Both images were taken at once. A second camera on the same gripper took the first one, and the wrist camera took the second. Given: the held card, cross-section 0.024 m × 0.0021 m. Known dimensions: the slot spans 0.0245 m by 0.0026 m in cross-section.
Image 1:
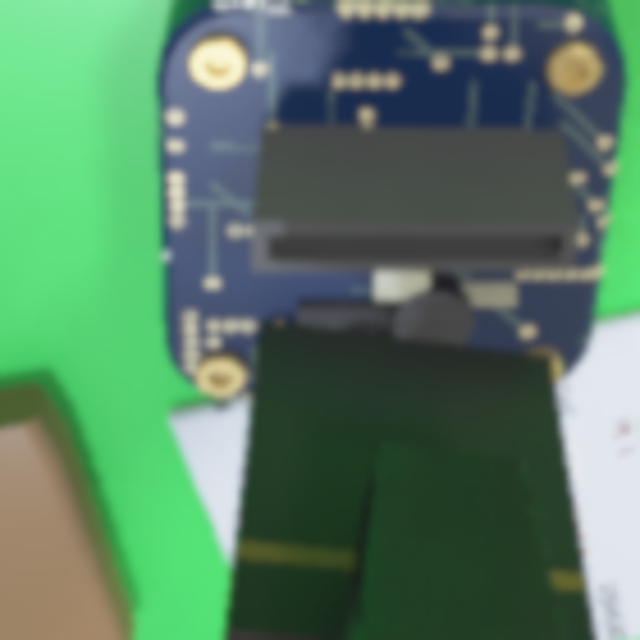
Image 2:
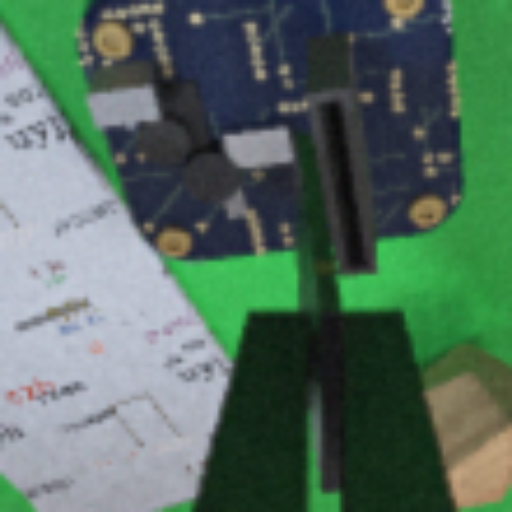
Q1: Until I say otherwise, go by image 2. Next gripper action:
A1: Tilt the held card's rear end 5° left, pivoting on its leading end. Twist it 9° counterclockwise, as seen from its rear end. Shift the held card 4.8 mm right. Then guide it straight in.
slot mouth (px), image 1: (416, 247)
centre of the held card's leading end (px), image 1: (406, 347)
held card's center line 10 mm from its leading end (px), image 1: (408, 429)
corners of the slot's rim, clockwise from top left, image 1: (267, 234), (563, 235), (560, 260), (267, 259)
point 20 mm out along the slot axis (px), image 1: (424, 423)
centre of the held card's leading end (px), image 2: (304, 222)
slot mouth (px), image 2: (344, 189)
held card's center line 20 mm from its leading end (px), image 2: (320, 330)
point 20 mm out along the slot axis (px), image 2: (346, 293)
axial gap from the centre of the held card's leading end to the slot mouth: 6.9 mm
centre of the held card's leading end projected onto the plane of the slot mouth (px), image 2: (305, 188)
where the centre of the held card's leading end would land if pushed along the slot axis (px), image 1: (404, 291)
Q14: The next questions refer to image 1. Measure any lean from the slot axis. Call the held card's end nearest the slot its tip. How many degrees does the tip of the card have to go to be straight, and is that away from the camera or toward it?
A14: 6°, toward the camera
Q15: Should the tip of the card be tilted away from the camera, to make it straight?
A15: No
